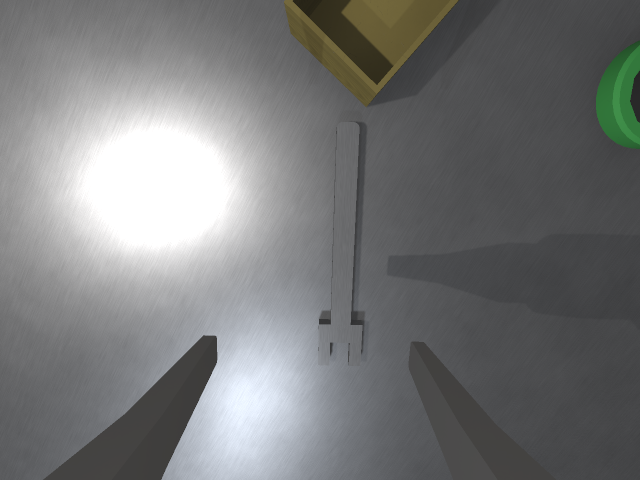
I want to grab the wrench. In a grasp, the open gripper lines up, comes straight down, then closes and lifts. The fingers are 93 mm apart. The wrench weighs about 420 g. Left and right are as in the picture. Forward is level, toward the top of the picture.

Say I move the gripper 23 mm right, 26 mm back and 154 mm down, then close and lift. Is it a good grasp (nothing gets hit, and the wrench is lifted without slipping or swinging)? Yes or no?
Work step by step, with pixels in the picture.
Open fingertips: (291, 286) and (390, 289)
Their height above the table: 7 mm
Way in: clear.
The fingers overlap it by 4 mm from their tips.
Width at the pads: 18 mm
Once gripped, the pads press on it head-on.
Weight: about 420 g
Center of mass: (342, 263), 24 mm horizontally from the middle of where it's gripped
The pads can hold that.
Answer: Yes
